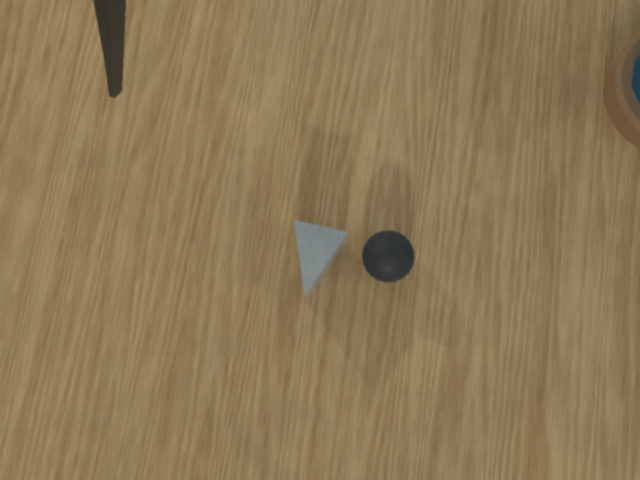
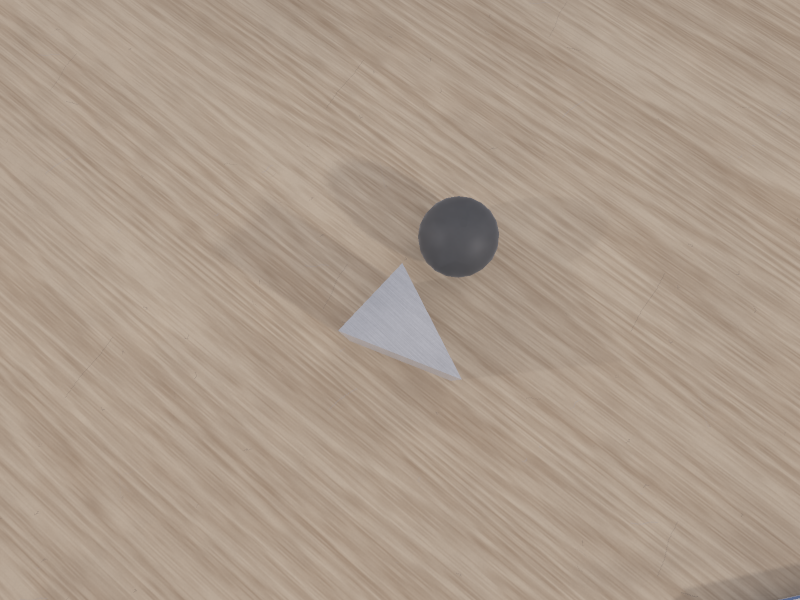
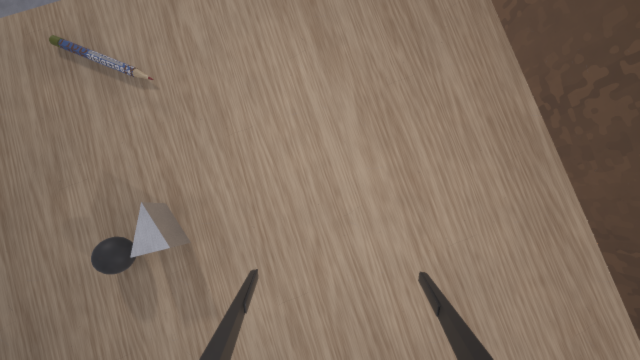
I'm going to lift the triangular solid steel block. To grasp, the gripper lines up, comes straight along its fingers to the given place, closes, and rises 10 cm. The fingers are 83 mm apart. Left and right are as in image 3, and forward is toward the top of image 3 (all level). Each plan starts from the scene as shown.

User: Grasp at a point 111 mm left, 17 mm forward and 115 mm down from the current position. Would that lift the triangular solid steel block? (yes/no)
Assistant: no

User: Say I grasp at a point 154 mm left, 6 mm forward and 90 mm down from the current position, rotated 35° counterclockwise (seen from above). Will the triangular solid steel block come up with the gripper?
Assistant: Yes

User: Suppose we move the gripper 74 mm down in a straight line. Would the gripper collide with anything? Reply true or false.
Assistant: false

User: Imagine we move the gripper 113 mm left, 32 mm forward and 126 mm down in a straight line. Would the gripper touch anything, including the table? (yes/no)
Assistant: yes
